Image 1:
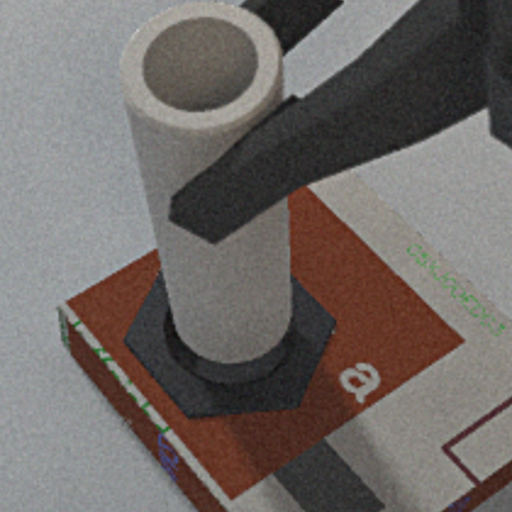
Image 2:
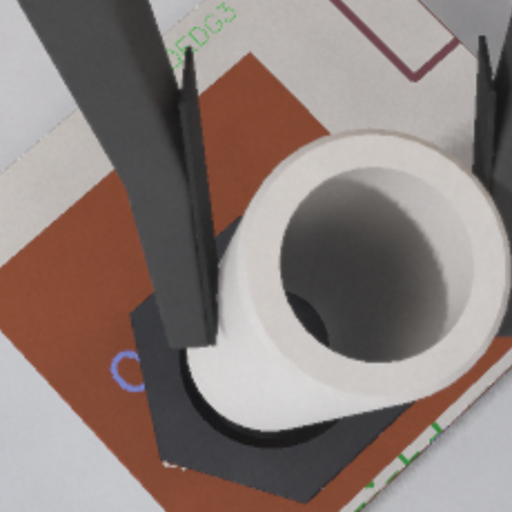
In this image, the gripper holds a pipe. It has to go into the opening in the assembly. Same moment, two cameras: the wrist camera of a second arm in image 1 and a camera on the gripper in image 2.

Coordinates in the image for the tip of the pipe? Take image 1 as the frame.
[232, 309]

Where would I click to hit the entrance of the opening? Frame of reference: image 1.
[230, 329]

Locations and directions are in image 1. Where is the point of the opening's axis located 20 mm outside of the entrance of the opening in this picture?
[234, 283]

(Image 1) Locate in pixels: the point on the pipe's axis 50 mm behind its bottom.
[217, 201]

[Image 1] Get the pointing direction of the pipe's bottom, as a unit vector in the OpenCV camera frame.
[0.12, 0.42, 0.90]

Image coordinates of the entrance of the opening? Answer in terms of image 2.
[272, 356]

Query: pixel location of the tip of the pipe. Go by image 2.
[271, 346]

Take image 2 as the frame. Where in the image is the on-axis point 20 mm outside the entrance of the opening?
[269, 334]

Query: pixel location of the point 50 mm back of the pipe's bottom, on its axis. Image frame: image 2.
[313, 314]

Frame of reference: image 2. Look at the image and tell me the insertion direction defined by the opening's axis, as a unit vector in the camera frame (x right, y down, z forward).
[-0.02, 0.20, 0.98]

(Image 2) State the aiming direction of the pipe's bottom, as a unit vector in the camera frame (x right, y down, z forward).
[-0.16, 0.10, 0.98]

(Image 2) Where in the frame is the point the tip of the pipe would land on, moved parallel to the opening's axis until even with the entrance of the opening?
[272, 356]

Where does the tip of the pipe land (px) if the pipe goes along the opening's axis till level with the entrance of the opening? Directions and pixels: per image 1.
[230, 329]

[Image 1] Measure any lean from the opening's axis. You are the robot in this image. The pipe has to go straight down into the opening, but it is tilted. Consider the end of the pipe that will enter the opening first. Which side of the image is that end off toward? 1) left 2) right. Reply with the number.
2

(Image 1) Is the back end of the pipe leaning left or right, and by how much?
Left, 6°

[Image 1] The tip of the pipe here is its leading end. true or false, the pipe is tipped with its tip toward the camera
false
